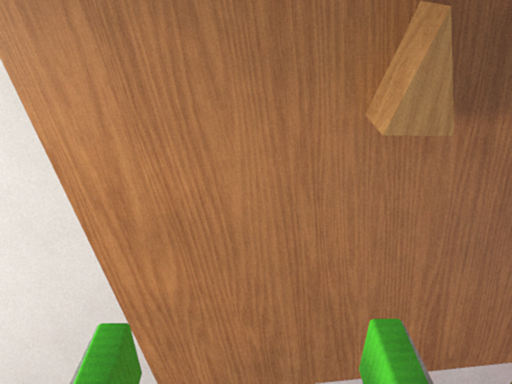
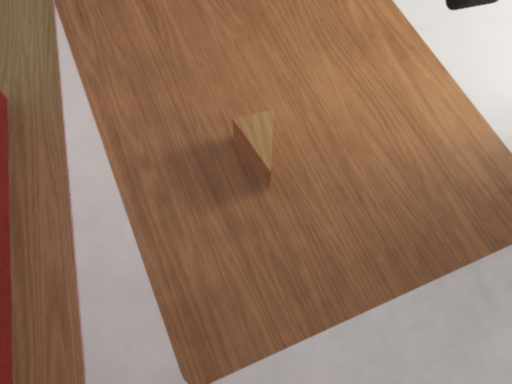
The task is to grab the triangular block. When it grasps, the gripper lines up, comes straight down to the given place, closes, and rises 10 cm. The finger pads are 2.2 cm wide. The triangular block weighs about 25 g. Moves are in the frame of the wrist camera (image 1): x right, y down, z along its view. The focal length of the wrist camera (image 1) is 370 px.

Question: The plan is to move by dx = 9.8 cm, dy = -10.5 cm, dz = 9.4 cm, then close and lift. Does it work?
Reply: Yes

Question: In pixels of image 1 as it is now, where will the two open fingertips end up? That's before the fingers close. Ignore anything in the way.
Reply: (367, 88) and (489, 87)

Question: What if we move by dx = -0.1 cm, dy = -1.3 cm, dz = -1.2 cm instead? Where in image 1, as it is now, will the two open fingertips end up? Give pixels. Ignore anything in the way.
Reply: (118, 320) and (370, 316)

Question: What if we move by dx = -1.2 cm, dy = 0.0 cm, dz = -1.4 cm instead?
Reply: (75, 371) and (335, 367)

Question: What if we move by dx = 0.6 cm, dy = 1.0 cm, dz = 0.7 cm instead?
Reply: (163, 371) and (376, 367)

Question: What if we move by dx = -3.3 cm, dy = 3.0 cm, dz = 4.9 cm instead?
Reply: (97, 369) and (255, 366)

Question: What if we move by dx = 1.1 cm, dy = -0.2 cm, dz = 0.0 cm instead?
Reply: (172, 343) and (399, 339)

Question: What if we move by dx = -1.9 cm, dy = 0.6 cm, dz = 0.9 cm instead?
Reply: (87, 356) and (297, 353)
